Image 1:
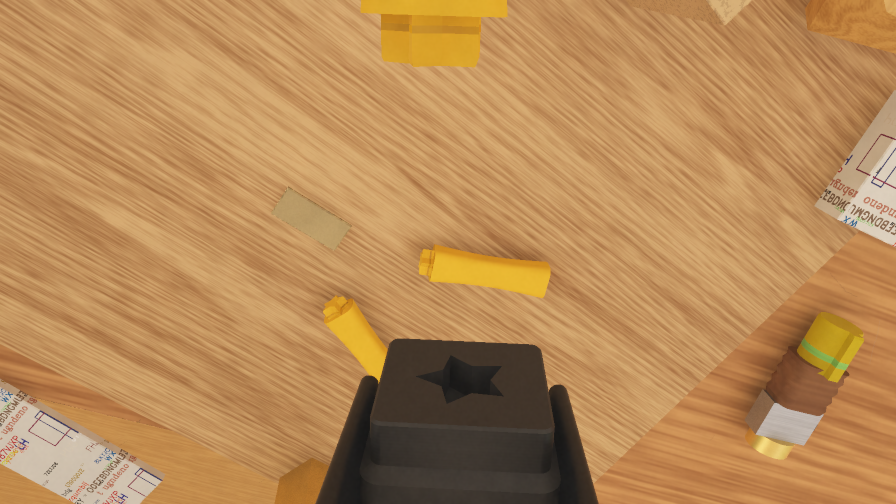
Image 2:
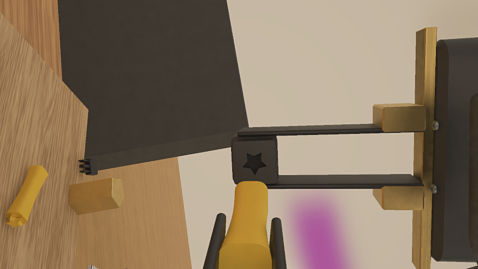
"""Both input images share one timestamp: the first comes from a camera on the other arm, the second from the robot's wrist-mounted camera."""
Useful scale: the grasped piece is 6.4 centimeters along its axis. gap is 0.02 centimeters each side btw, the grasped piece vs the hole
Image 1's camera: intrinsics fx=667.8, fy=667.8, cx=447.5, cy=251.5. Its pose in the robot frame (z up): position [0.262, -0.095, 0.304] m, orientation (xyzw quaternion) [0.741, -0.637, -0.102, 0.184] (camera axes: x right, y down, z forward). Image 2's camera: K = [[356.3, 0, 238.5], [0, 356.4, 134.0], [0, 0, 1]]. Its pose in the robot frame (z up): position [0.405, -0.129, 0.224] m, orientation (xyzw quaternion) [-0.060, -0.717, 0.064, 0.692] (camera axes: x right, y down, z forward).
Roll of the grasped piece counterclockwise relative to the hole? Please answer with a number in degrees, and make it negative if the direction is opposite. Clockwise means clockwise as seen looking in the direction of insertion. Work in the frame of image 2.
-2
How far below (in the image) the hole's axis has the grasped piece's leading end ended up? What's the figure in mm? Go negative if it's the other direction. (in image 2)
5.2
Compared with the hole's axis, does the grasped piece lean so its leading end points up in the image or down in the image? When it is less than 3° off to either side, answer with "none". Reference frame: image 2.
none
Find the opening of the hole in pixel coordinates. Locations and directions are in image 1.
(463, 378)
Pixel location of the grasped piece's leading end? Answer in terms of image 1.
(434, 63)
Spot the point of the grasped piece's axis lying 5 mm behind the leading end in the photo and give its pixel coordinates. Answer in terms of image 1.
(435, 20)
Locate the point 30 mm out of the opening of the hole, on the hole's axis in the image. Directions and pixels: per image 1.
(472, 178)
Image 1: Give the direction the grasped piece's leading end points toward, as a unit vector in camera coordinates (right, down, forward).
[-0.03, 0.94, 0.35]
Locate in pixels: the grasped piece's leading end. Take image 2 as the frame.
(251, 197)
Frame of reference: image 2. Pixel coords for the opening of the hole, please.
(254, 162)
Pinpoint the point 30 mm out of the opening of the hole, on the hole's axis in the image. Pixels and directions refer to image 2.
(253, 176)
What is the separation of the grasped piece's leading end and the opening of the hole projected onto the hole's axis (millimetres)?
44.3
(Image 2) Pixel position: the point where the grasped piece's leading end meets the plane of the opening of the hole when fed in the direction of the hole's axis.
(254, 172)
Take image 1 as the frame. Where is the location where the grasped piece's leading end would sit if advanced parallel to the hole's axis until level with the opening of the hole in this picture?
(428, 375)
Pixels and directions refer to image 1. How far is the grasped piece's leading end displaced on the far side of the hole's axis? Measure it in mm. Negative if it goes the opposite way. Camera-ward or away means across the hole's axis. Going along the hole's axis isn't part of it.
0.5
